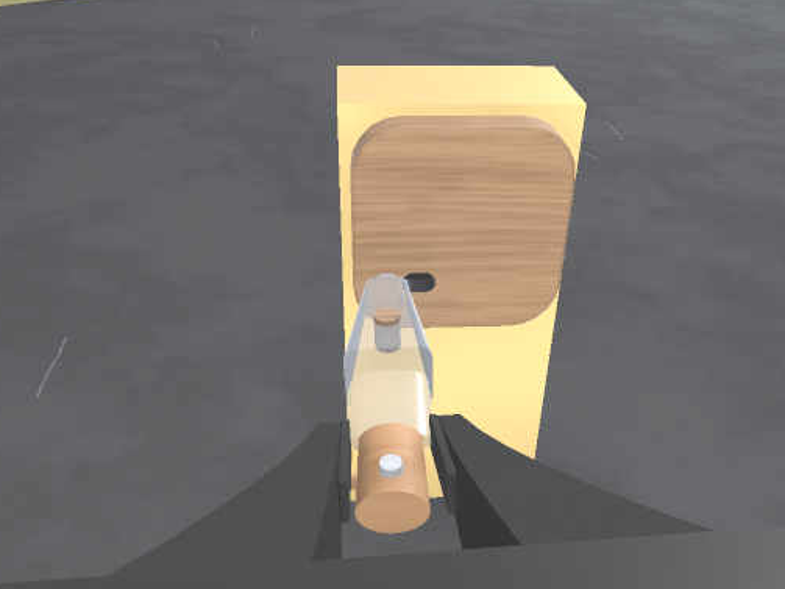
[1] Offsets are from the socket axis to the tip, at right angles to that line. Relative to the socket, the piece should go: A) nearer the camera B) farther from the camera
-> B

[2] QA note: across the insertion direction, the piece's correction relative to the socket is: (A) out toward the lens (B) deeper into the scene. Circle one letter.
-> B

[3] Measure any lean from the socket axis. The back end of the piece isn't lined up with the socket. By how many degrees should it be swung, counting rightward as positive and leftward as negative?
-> +2°

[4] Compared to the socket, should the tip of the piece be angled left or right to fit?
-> Left.

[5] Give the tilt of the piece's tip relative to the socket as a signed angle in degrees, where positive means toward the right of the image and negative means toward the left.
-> +2°

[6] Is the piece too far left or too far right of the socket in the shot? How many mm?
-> Left, 7.1 mm

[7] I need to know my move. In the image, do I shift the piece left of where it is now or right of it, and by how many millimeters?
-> Right of it, 7.1 mm
